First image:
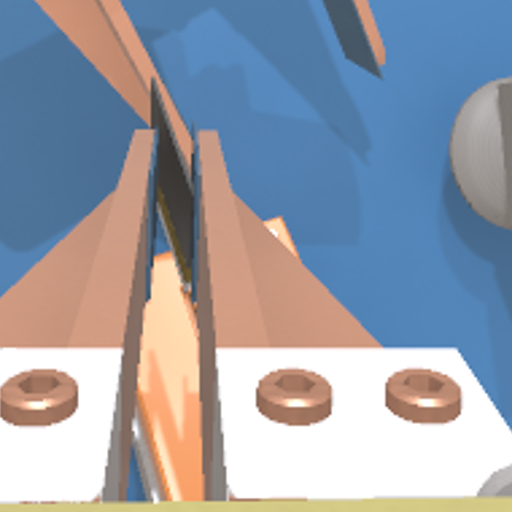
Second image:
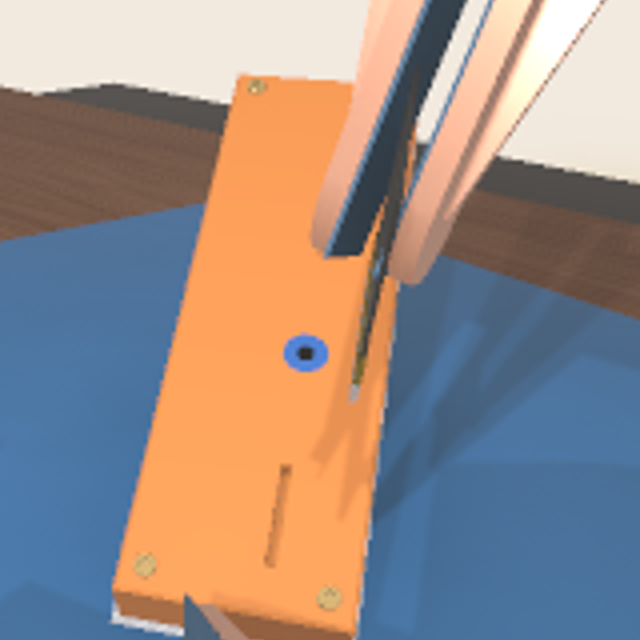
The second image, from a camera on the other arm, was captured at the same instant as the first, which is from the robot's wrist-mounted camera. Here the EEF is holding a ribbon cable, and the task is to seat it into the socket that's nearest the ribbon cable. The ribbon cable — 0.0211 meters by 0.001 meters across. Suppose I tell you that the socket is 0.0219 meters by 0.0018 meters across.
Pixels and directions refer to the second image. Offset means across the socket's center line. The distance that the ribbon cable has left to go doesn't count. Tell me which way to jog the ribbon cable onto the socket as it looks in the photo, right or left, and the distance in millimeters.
Left, 8.4 millimeters
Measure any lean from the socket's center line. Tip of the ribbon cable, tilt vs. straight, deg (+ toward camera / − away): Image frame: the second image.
2°
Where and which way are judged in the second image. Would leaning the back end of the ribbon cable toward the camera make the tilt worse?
No
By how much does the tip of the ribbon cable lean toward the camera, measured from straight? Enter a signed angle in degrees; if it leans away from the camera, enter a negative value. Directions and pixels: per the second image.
2°
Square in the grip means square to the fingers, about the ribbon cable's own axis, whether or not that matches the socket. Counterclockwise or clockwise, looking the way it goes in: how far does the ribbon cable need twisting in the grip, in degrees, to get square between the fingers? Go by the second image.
clockwise, 19 degrees
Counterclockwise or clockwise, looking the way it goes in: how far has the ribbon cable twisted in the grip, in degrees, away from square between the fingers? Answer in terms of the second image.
counterclockwise, 19 degrees
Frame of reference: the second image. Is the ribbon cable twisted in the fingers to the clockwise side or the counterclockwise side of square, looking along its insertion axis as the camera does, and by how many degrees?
the counterclockwise side, 19 degrees
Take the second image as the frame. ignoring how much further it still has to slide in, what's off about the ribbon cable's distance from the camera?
it's too far
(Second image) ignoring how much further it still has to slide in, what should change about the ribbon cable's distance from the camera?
make it closer
